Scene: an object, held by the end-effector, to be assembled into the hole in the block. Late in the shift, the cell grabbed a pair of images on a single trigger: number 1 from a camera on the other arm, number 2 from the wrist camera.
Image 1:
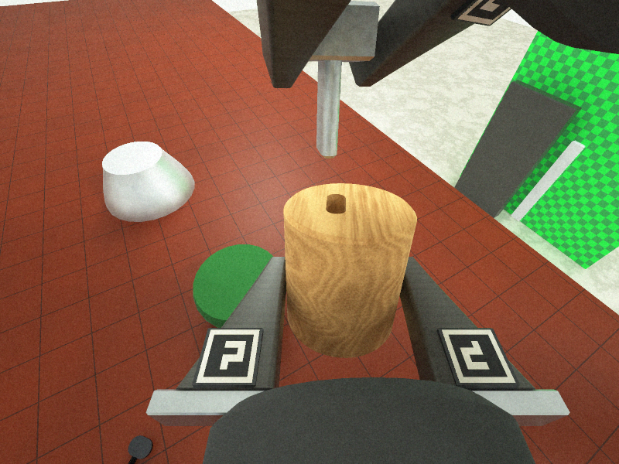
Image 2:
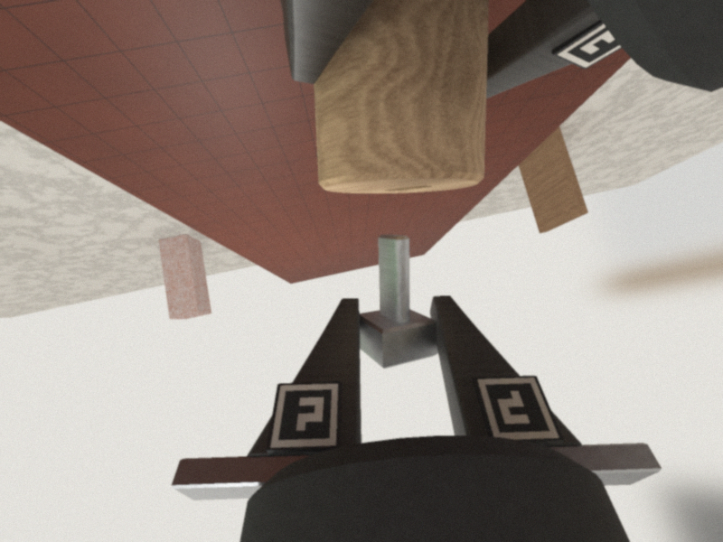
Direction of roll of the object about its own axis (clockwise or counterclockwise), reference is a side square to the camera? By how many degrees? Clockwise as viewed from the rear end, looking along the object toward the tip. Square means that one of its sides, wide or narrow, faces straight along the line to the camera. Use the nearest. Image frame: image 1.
counterclockwise, 11.2°

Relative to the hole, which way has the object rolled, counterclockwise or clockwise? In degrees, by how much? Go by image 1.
counterclockwise, 13.3°

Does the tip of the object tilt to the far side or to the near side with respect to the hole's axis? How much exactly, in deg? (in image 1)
near side, 0.5°

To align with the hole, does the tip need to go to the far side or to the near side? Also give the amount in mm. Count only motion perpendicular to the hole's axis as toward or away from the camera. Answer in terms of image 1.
near side, 11 mm

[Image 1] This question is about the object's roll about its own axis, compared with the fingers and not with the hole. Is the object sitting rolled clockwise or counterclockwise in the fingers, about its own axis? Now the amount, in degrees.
clockwise, 24.9°
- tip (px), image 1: (326, 153)
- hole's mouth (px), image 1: (336, 203)
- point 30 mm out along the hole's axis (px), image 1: (342, 108)
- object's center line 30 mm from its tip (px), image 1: (329, 52)
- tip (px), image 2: (393, 235)
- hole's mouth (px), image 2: (407, 188)
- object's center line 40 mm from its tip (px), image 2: (394, 350)
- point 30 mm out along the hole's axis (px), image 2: (407, 290)
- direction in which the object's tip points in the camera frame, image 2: [-0.03, -0.99, -0.17]
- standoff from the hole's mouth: 14 mm
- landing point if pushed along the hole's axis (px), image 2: (392, 191)
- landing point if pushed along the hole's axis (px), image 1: (324, 190)
